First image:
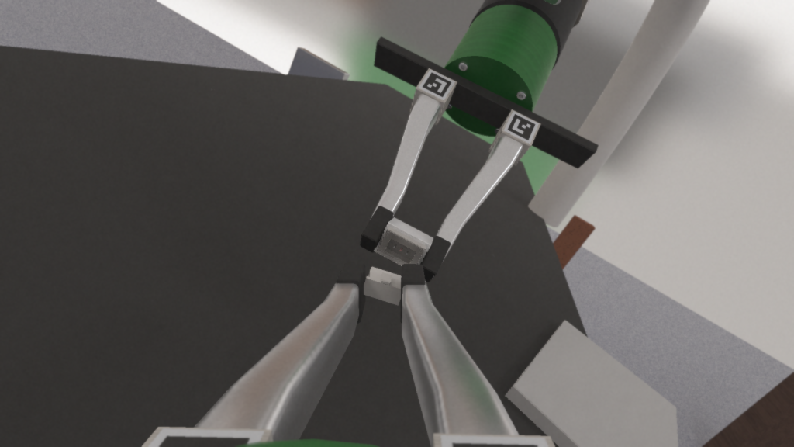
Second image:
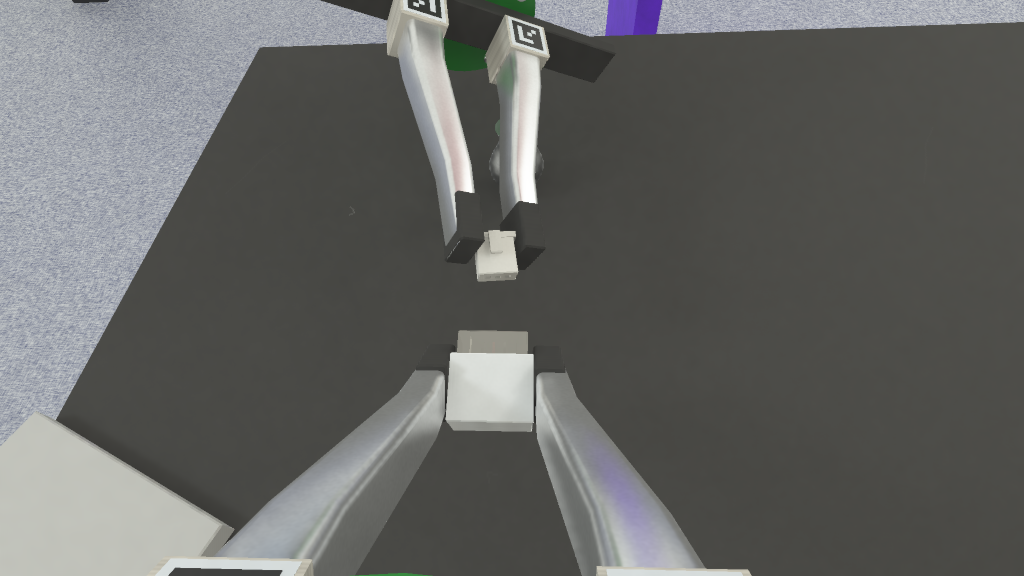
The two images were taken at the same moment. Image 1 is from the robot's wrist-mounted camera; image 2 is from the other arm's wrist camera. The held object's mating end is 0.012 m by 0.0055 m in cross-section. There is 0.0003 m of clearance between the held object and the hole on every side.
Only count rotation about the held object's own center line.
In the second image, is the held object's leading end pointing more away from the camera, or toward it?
Toward

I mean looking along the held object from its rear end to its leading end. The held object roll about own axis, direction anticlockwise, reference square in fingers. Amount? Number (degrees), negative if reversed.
-18

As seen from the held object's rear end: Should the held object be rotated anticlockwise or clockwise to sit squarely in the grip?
Anticlockwise
